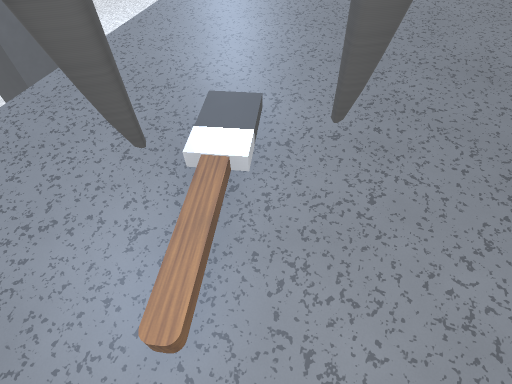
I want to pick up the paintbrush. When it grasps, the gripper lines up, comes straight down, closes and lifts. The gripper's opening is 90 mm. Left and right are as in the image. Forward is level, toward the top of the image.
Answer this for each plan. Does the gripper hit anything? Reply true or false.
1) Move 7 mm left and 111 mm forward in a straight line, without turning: false
